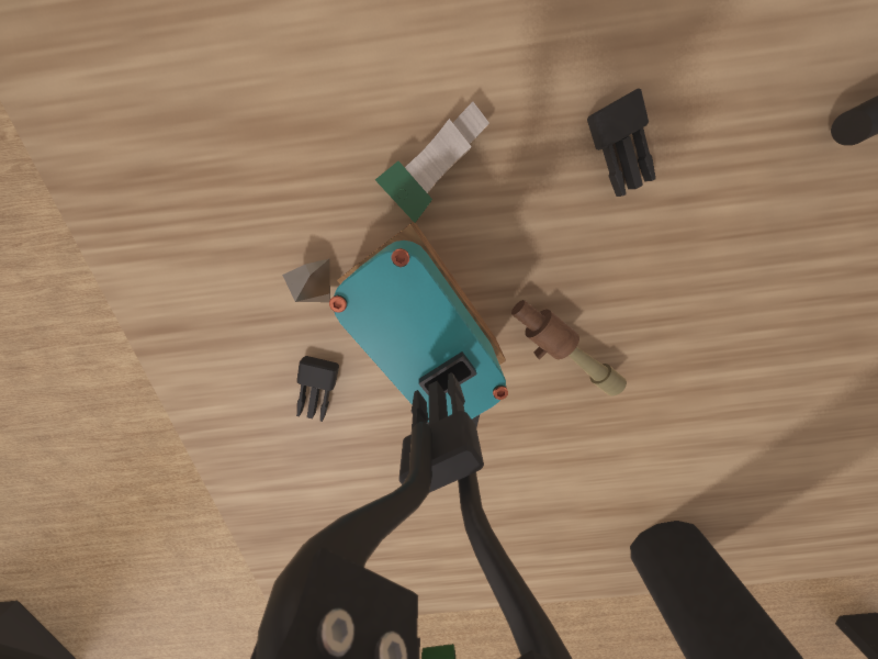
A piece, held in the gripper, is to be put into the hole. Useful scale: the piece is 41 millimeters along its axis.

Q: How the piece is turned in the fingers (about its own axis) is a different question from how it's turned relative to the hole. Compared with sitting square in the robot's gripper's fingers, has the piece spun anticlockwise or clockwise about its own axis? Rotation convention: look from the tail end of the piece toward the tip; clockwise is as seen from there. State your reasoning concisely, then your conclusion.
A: Across its tip, its midline runs from (418, 398) to (456, 379)
Square in the fingers, that would run from (422, 402) to (452, 374)
So it's rolled about 18° clockwise
Final answer: Clockwise
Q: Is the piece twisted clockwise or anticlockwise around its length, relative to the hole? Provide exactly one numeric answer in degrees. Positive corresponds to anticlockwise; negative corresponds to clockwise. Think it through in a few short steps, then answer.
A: Across its tip, its midline runs from (418, 398) to (456, 379)
Matched to the hole, that would run from (419, 399) to (455, 377)
So it's rolled about 5° clockwise
Final answer: -5
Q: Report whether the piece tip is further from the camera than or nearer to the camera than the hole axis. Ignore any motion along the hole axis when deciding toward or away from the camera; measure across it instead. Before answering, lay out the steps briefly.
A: Tip at (437, 388), hole at (447, 379)
Gap along the axis ≈ 9.2 mm
Pushed straight in, it lands at (437, 376)
Its miss has a component of 3.2 px nearer to the camera
Scale that way ≈ 2.12 px/mm
Offset = 3.2 / 2.12 = 1.5 mm
Final answer: Nearer
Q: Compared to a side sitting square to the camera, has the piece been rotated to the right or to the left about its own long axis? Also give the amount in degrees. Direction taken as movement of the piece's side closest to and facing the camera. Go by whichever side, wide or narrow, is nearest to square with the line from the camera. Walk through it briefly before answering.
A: Across its tip, its midline runs from (418, 398) to (456, 379)
Square to the camera, that would run from (415, 389) to (459, 387)
So it's rolled about 28° to the left
Final answer: 28° left
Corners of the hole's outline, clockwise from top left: (422, 384), (462, 359), (472, 373), (433, 397)
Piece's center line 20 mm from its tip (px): (438, 422)
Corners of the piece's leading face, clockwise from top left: (413, 391), (452, 372), (460, 385), (422, 404)
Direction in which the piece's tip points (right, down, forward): [-0.03, -0.39, 0.92]
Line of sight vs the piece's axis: 33°
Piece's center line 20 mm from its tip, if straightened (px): (437, 422)
